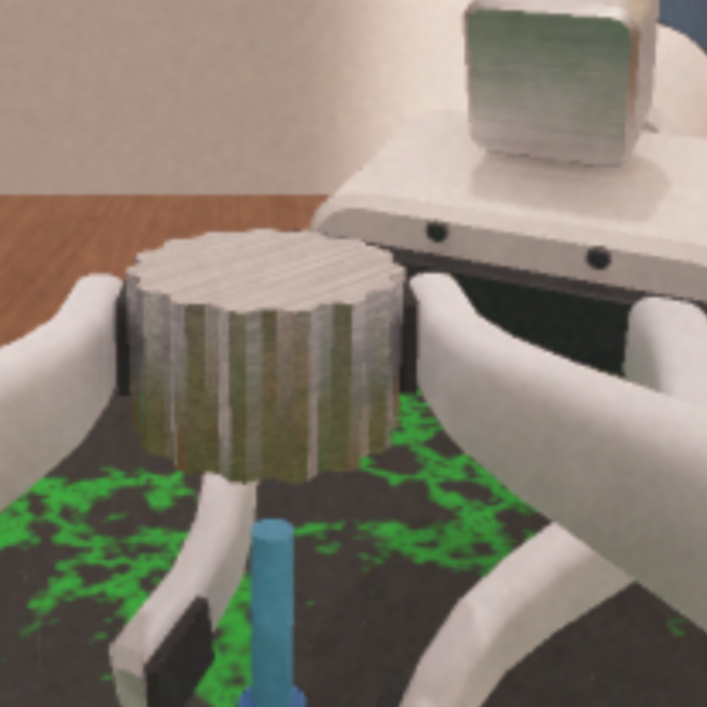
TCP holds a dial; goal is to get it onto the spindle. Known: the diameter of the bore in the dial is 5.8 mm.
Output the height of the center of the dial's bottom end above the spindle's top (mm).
16.1
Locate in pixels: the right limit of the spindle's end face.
[293, 529]
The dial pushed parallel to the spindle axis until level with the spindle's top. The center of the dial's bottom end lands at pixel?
[265, 535]
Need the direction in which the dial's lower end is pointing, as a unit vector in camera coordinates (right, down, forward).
[0.00, 0.96, 0.27]
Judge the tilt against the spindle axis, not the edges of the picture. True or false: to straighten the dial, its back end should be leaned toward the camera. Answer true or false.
false
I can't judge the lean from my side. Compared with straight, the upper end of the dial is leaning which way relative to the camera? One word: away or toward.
toward
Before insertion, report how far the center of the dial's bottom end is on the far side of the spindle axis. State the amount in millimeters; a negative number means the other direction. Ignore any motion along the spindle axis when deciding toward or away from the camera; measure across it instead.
-1.5
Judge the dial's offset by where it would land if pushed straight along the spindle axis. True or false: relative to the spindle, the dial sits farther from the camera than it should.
False
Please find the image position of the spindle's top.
[271, 529]
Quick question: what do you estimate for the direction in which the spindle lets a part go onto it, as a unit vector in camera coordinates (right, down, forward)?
[0.00, 0.97, 0.25]
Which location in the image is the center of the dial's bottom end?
[265, 418]
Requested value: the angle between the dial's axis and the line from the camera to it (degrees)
64
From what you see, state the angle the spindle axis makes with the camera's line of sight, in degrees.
60
